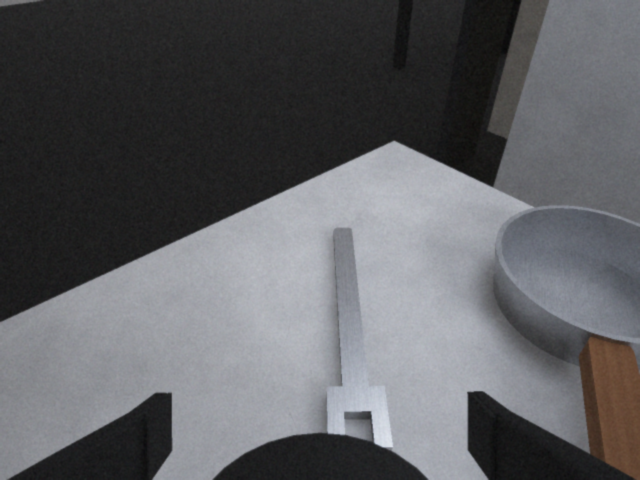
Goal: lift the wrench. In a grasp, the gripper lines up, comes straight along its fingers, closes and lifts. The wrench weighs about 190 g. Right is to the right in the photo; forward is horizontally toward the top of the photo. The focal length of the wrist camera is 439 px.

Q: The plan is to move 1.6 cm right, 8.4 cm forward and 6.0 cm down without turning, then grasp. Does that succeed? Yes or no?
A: No
